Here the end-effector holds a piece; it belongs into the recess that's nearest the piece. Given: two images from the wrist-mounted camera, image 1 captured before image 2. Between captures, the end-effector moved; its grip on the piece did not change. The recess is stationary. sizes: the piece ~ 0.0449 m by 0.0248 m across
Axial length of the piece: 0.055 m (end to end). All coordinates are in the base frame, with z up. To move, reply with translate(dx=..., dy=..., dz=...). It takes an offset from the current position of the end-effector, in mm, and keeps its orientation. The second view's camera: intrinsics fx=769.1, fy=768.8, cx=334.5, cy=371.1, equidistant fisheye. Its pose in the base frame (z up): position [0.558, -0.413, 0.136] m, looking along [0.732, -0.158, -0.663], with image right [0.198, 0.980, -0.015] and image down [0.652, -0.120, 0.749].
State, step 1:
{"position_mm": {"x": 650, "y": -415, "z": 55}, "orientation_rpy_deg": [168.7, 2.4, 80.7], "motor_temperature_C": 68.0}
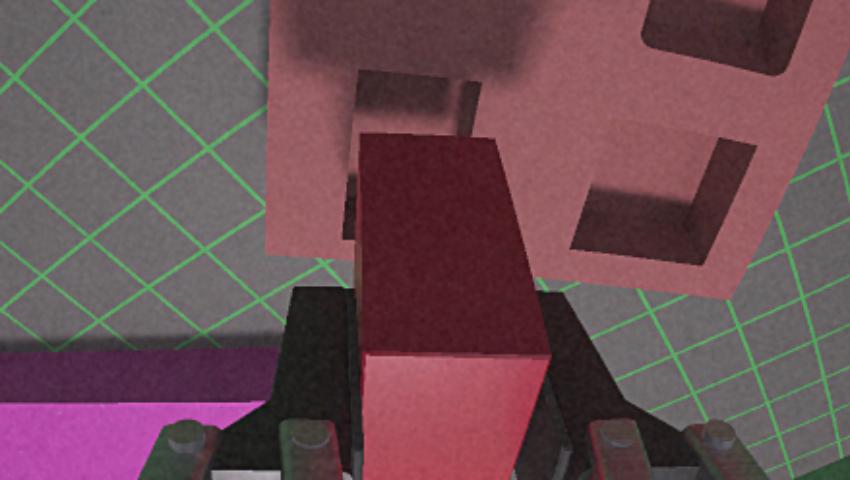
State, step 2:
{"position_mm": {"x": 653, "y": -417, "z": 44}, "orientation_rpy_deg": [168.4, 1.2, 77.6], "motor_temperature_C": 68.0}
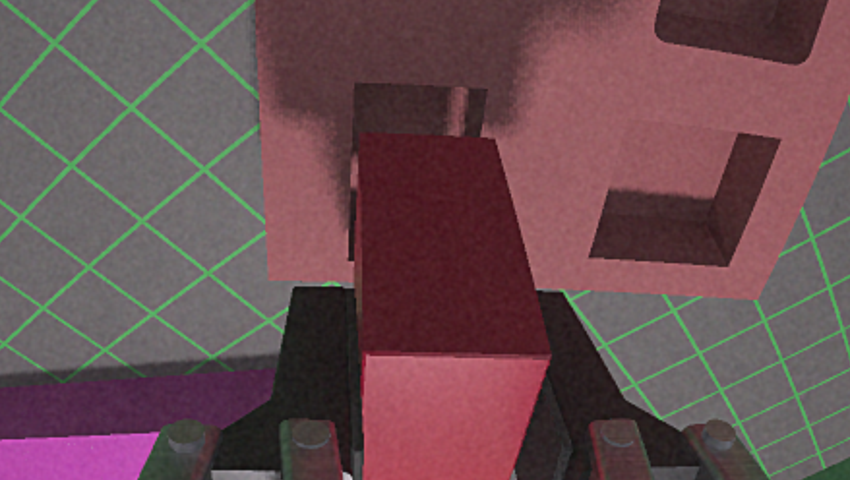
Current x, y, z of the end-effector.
{"x": 653, "y": -417, "z": 44}
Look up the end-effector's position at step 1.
{"x": 650, "y": -415, "z": 55}
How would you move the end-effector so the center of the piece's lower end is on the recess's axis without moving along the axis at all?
translate(dx=0, dy=0, dz=0)
